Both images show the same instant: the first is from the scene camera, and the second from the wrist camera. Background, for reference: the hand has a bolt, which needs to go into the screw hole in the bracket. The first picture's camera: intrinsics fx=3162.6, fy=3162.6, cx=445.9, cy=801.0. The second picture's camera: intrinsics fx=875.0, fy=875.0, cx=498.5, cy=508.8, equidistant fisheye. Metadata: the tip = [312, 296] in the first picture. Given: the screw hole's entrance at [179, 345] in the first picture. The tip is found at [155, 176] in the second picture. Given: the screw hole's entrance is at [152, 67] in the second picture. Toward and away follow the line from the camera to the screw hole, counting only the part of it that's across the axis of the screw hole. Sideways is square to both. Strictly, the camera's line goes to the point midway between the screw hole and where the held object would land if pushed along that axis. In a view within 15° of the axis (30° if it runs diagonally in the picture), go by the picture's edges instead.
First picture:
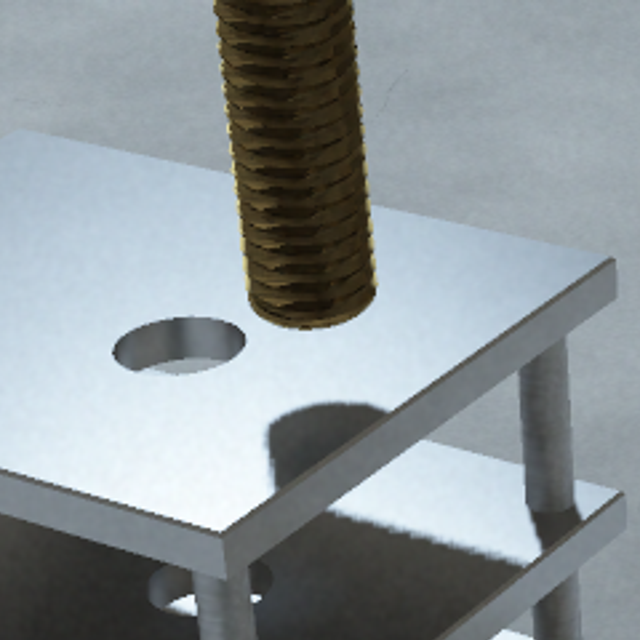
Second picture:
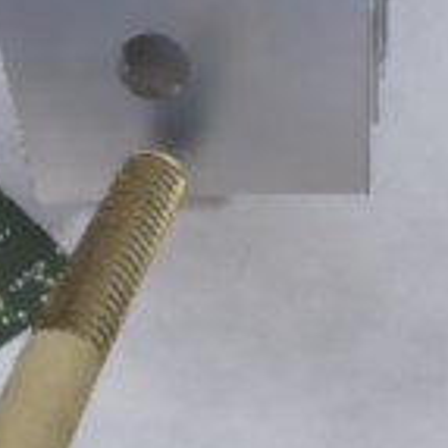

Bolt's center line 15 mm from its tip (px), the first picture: [297, 148]
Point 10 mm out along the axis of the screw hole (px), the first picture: [166, 246]
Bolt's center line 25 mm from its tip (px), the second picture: [99, 282]
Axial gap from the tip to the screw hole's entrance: 8.2 mm
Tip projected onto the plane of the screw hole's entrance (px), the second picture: [167, 150]
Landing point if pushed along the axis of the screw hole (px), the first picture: [320, 379]
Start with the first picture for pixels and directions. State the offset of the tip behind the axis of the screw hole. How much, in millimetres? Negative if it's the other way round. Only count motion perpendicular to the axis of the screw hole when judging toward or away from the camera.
-10.2
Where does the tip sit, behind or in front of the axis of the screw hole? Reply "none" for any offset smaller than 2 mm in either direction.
In front
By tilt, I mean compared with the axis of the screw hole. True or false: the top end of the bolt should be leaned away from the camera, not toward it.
True
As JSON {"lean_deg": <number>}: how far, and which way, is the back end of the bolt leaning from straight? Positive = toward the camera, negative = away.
{"lean_deg": 8}
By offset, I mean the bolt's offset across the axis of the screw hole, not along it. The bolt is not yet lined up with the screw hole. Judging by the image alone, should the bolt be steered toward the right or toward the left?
Toward the left
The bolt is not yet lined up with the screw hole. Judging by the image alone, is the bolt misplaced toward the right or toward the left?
Toward the right
